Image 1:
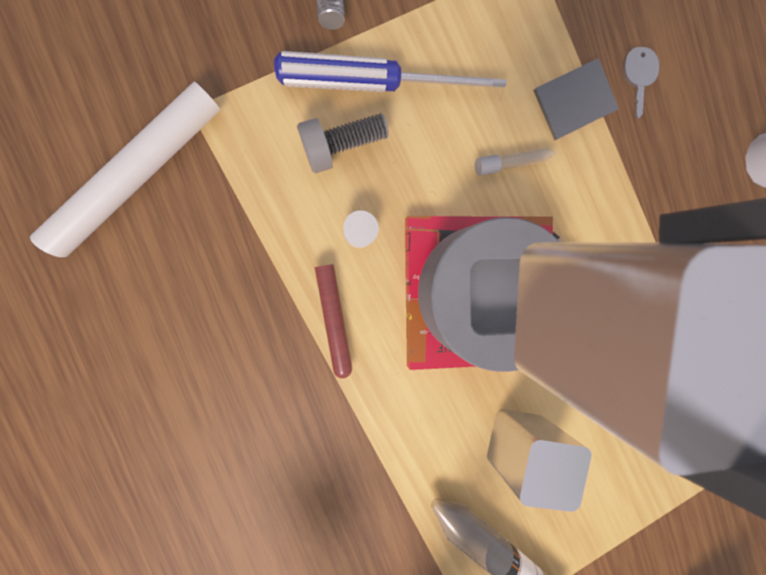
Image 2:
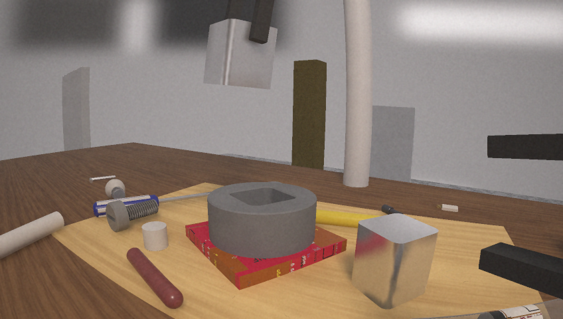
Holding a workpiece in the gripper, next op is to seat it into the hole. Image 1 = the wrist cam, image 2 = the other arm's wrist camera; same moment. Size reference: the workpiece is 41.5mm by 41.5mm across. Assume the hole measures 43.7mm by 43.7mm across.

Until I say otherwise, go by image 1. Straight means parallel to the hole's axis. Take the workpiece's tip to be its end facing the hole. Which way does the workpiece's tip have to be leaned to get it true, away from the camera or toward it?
Away
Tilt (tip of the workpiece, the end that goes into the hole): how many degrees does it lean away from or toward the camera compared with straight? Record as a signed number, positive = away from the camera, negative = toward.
-4°
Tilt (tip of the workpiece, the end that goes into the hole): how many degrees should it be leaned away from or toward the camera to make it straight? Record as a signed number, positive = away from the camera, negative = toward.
4°
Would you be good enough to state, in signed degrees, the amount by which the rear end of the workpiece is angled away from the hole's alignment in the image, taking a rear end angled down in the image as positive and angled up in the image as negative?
+6°
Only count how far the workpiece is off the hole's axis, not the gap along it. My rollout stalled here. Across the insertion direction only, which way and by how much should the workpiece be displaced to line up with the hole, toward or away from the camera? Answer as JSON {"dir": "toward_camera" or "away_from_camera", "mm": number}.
{"dir": "away_from_camera", "mm": 23.2}
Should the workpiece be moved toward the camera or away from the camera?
away from the camera
